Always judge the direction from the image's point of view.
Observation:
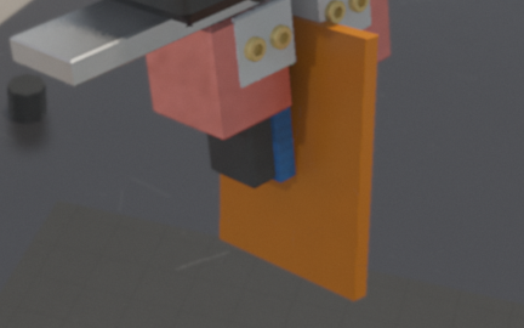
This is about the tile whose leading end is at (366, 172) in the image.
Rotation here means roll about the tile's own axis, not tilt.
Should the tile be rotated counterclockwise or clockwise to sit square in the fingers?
counterclockwise
